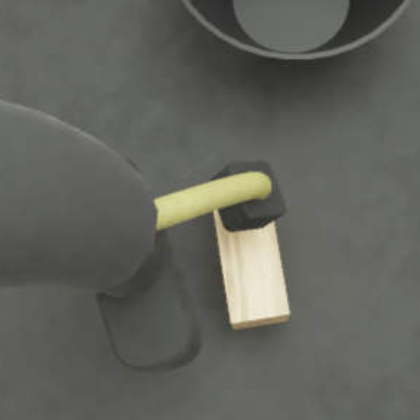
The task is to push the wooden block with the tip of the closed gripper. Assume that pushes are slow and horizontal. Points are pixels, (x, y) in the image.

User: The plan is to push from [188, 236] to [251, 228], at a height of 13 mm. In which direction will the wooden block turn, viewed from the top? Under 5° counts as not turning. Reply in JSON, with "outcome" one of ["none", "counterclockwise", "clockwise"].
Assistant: {"outcome": "clockwise"}
